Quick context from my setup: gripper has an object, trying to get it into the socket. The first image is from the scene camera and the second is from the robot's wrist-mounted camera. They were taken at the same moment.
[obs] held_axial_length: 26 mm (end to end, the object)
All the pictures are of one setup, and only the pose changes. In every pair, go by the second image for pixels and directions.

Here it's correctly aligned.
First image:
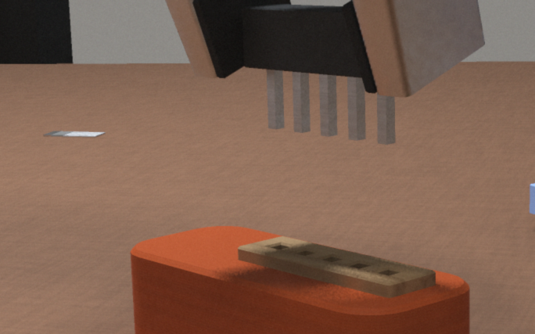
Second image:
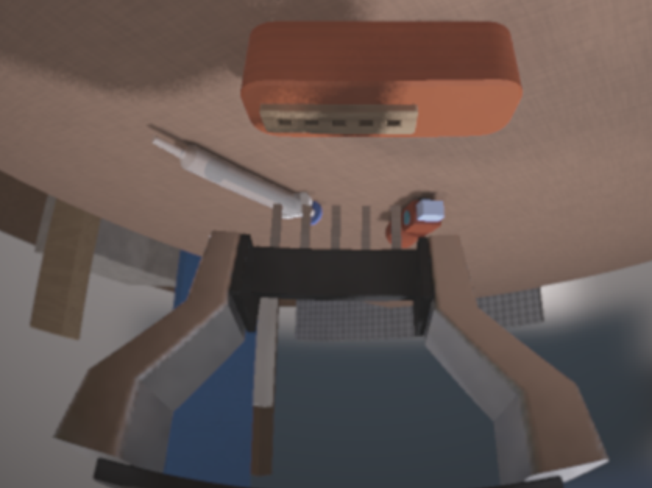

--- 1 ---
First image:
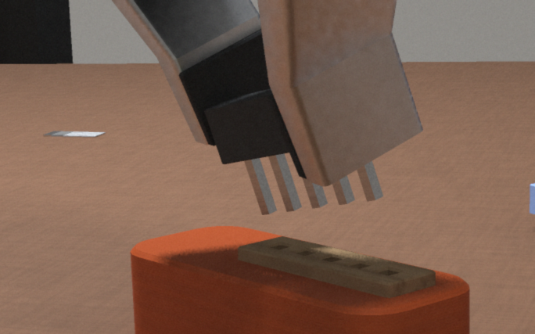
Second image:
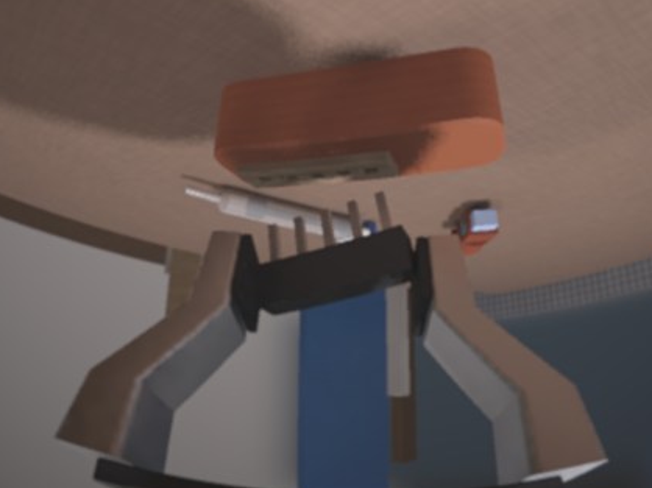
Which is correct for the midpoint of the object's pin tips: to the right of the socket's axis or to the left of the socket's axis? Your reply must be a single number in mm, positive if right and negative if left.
2.9
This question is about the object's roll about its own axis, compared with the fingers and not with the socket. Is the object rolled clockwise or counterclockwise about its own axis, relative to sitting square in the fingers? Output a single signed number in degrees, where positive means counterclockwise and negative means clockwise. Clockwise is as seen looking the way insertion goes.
19
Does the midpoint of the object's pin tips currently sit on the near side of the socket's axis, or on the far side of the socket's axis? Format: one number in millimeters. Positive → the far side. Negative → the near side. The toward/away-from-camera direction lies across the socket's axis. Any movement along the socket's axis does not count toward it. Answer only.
-1.1
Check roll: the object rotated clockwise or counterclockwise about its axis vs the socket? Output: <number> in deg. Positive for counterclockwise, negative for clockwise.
2
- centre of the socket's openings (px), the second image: [315, 176]
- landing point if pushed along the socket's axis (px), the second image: [326, 175]

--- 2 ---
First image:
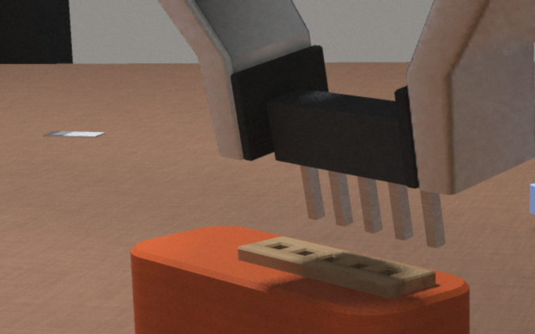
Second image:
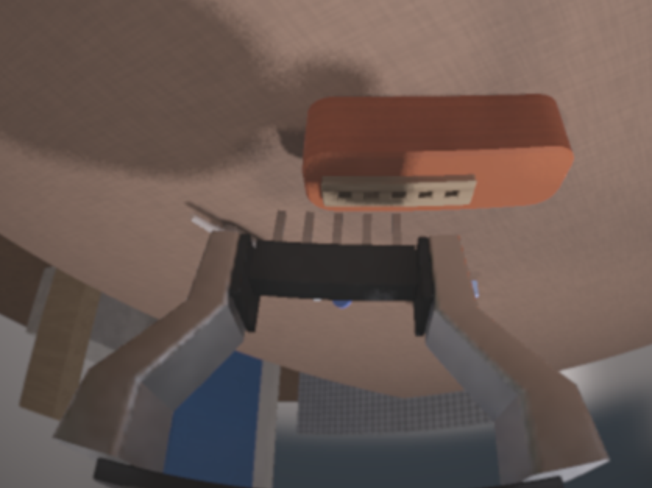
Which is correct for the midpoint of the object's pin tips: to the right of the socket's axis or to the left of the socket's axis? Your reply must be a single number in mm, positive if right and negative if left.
-17.3
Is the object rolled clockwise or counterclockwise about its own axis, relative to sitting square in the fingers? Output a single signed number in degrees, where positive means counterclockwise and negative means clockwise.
0
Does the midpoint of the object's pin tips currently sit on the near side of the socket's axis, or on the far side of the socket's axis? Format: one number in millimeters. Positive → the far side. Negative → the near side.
-5.3
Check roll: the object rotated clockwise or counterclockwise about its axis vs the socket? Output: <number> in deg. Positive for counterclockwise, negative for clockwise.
0
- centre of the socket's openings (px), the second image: [398, 196]
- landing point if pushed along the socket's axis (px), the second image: [339, 187]

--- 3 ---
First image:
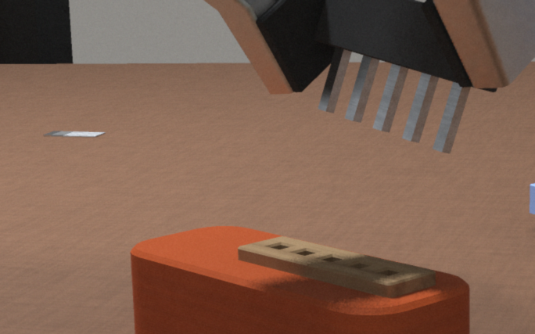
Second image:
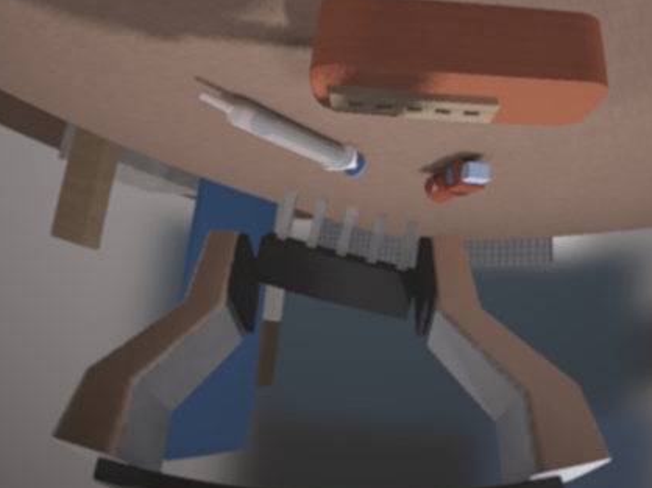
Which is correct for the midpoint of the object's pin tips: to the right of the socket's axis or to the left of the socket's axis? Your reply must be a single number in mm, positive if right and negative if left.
-13.7
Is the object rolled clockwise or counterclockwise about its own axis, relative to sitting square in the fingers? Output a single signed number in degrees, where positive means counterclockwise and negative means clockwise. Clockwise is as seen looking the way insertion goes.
3
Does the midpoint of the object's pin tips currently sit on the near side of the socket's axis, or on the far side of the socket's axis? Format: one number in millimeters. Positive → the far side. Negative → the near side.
0.8
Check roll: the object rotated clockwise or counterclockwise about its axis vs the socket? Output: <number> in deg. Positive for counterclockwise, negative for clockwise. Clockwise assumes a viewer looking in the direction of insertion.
0
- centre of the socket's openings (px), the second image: [413, 110]
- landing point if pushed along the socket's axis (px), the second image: [363, 107]

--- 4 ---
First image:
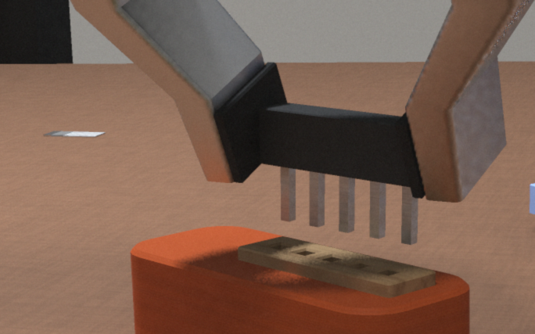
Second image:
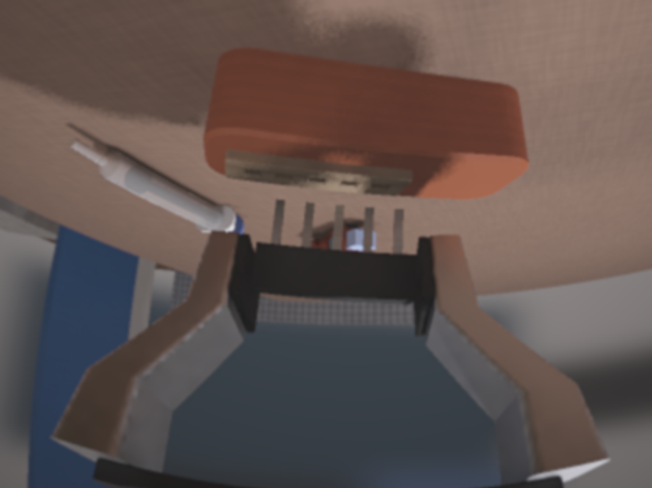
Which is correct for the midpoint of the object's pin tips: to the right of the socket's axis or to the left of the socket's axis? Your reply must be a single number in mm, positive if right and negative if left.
6.1
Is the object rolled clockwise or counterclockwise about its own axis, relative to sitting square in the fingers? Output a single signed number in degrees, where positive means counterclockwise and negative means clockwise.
-5
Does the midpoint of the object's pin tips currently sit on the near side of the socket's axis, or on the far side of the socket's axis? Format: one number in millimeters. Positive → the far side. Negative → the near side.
13.7
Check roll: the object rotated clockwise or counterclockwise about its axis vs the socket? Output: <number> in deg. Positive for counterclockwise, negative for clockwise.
10
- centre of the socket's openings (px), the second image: [317, 181]
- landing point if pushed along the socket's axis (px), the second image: [340, 198]

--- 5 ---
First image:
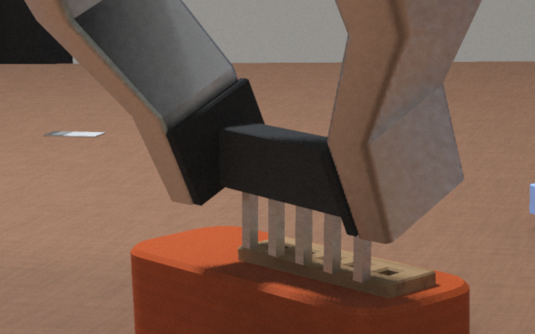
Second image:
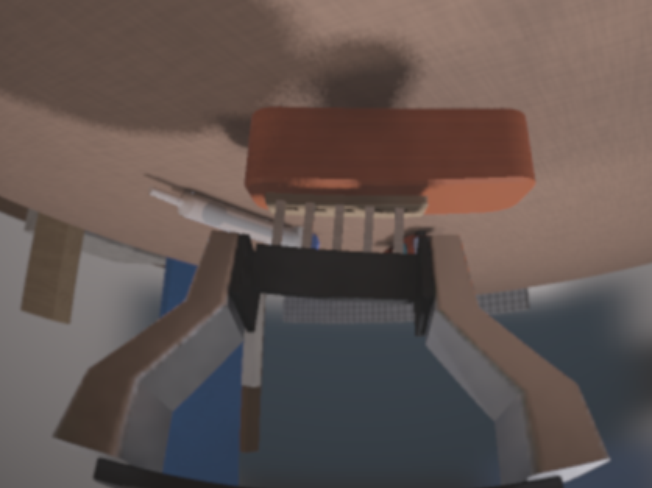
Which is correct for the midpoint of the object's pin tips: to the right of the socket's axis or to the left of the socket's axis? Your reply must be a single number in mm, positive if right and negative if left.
-1.7
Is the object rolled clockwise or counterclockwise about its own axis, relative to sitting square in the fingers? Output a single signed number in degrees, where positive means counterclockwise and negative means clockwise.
0
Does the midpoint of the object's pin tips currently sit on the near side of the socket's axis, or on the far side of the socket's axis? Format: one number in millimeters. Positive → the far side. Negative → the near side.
-9.4
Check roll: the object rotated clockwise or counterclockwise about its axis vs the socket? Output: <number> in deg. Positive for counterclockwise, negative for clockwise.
2
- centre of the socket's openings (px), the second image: [346, 211]
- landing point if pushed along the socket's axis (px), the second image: [340, 202]
